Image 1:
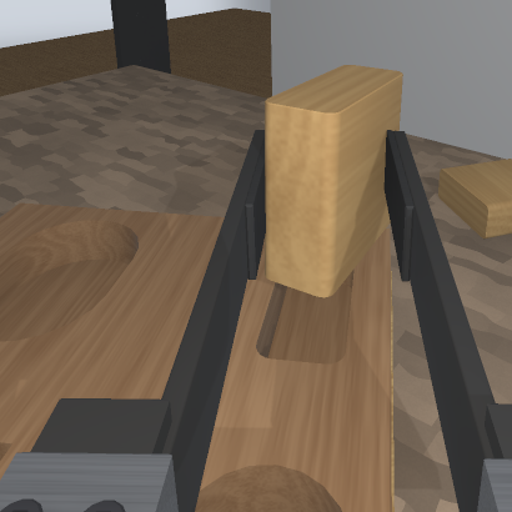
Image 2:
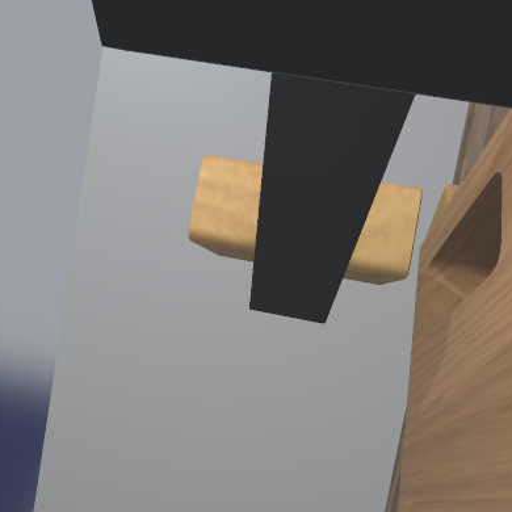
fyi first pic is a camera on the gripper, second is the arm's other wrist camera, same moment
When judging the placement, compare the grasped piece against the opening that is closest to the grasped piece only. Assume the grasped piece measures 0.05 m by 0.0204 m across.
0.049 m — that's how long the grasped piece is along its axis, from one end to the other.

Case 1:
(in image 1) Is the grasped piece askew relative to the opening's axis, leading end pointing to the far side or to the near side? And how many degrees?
Near side, 2 deg
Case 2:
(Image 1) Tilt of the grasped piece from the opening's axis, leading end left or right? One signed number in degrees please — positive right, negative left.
-1
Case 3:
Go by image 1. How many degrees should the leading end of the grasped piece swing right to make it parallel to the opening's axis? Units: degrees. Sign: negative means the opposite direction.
1
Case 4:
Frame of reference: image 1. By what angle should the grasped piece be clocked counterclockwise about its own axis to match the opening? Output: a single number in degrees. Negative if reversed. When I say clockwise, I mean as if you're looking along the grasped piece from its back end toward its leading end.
20
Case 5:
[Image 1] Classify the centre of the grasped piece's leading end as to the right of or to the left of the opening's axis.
Right
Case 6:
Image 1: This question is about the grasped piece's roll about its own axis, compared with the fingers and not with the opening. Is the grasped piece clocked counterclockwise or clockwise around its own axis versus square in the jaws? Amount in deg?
Clockwise, 26 deg
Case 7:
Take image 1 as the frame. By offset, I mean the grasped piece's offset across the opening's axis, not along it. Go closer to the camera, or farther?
Closer.
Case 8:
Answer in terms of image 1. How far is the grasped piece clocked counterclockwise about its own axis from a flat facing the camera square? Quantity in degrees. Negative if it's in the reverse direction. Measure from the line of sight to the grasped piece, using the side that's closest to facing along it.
-25
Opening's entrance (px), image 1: (312, 292)
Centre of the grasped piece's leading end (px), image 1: (335, 243)
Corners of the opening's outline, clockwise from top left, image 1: (288, 239), (356, 244), (344, 365), (252, 357)
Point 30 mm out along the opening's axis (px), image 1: (312, 201)
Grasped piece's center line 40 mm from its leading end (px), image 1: (340, 116)
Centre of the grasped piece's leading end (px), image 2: (397, 243)
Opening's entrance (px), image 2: (456, 264)
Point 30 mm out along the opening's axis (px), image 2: (331, 242)
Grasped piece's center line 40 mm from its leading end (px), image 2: (245, 217)
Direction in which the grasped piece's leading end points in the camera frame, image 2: [0.97, 0.18, -0.16]
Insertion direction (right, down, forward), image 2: [0.98, 0.18, -0.12]
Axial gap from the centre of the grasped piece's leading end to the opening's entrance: 13 mm
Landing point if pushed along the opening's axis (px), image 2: (449, 252)
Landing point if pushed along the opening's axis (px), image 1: (334, 280)
